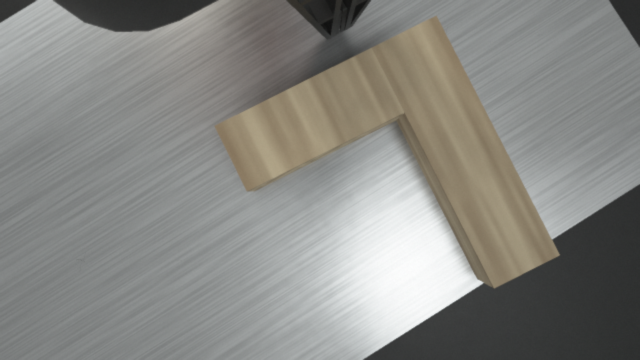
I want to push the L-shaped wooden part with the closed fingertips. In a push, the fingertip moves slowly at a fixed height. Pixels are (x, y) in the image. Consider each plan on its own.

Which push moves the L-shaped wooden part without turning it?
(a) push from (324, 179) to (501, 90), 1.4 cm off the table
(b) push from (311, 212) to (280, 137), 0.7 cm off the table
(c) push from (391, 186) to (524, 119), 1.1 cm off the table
(a)

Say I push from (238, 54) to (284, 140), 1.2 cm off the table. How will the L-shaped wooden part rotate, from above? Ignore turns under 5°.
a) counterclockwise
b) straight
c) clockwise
a

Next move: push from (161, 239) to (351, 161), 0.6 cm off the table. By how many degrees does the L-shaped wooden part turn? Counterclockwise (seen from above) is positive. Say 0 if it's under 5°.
0

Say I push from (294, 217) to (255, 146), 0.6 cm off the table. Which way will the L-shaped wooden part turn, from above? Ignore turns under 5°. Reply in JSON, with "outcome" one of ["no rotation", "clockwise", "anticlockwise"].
{"outcome": "clockwise"}

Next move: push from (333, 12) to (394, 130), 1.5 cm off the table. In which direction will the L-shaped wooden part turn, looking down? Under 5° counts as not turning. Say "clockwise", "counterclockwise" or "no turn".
no turn

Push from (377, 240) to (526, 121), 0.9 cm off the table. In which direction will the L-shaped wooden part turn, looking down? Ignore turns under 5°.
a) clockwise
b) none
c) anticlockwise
c

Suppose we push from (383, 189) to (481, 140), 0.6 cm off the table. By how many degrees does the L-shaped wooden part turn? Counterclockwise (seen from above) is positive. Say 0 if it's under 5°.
18

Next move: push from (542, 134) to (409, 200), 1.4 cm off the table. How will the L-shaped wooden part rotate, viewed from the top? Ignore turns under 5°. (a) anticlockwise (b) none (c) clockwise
c

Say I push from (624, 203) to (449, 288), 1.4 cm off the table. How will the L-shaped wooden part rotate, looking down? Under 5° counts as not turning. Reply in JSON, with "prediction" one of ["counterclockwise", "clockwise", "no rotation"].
{"prediction": "clockwise"}

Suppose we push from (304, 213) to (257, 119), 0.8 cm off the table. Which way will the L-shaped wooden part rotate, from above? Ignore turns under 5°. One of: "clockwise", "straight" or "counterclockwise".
clockwise
